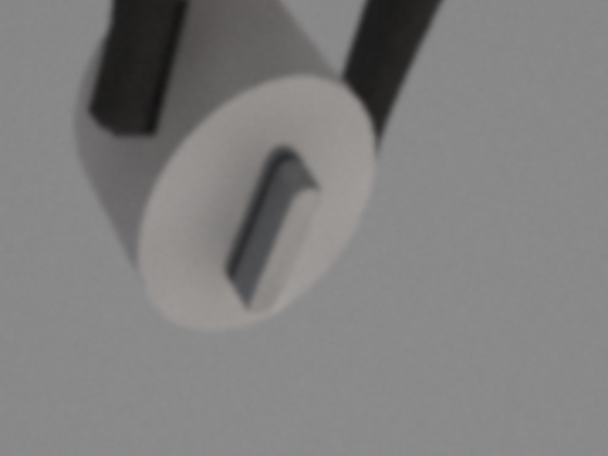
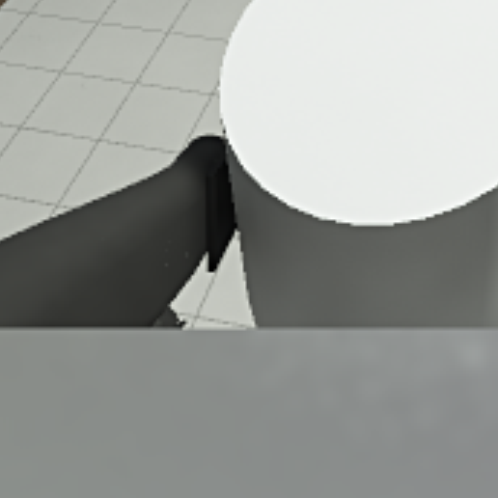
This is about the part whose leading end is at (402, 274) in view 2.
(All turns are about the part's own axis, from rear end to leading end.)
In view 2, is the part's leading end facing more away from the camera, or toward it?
away
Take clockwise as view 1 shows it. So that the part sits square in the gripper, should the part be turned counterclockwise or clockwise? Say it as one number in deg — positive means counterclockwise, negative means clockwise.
-19
